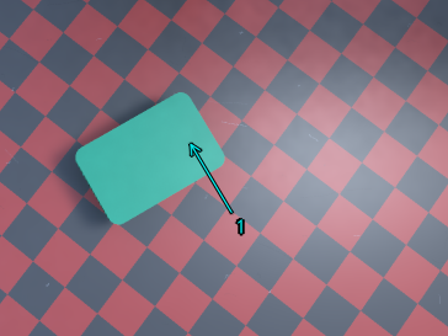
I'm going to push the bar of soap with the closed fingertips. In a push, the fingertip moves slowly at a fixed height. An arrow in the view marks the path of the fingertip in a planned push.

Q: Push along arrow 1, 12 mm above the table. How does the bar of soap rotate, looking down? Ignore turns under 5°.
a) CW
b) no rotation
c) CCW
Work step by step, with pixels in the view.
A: The push goes from (231, 212) to (190, 144).
In the view, it goes mostly up.
The center of mass is at (147, 158).
The push's line passes right of the center of mass.
Pushing up, right of the center of mass, turns it counterclockwise.
Answer: c
